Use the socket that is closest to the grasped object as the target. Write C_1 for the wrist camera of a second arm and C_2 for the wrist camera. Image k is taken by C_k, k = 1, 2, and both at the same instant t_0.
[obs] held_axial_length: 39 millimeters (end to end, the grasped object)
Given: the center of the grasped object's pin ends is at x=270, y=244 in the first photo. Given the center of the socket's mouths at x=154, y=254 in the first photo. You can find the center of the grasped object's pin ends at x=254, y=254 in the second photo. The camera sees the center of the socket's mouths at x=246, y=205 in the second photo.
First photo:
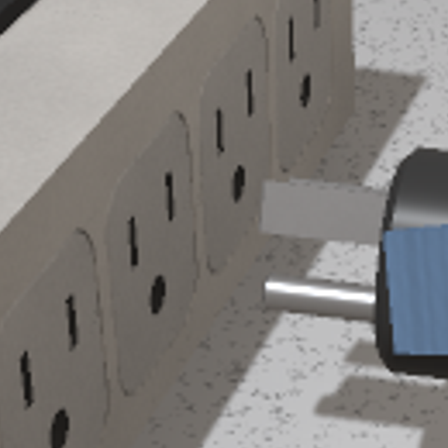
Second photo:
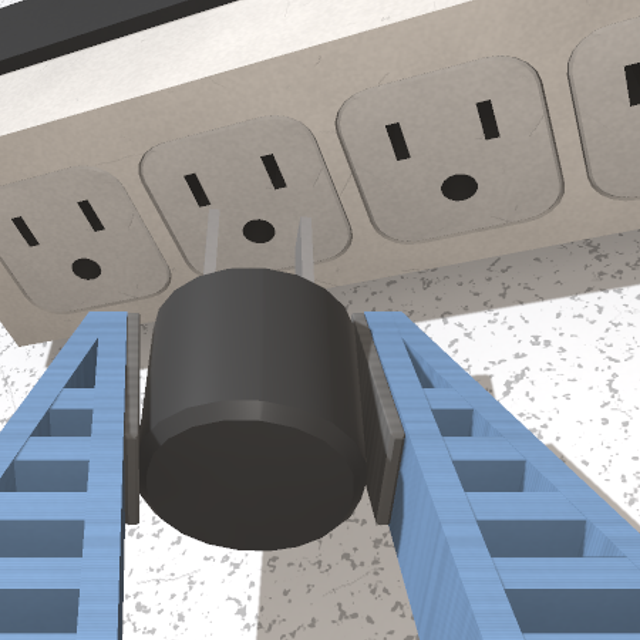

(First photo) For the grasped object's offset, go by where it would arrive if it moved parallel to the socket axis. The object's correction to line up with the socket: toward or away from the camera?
Toward
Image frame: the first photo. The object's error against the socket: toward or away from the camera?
Away
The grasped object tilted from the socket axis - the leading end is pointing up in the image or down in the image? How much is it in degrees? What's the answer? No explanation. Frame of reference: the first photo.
down, 1°
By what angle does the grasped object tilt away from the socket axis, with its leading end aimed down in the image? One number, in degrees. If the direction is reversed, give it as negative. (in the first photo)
1
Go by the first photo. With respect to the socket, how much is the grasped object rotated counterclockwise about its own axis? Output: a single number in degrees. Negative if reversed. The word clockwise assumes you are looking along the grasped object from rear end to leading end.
-25
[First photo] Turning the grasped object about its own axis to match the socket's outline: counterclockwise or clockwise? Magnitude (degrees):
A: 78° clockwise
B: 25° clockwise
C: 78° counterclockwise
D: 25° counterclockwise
D
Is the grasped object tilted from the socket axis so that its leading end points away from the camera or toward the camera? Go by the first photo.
toward
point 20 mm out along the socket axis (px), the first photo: x=306, y=277
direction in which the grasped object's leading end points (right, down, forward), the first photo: [-0.98, -0.13, 0.11]
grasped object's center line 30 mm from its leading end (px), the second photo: x=250, y=423
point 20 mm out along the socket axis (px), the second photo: x=236, y=296
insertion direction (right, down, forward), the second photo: [0.15, -0.64, 0.75]
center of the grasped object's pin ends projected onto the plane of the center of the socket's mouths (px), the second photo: x=259, y=190
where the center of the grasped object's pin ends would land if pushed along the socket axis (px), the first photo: x=162, y=228
